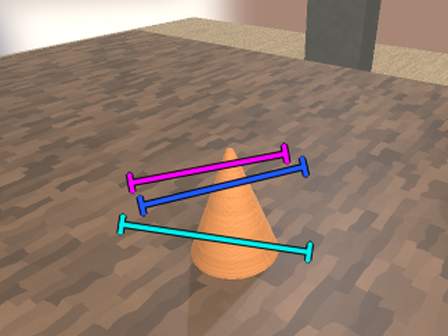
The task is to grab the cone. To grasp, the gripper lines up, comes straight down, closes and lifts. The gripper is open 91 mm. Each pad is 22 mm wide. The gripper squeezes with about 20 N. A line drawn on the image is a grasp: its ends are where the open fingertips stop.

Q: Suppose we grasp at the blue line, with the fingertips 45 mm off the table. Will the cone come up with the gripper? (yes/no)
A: yes
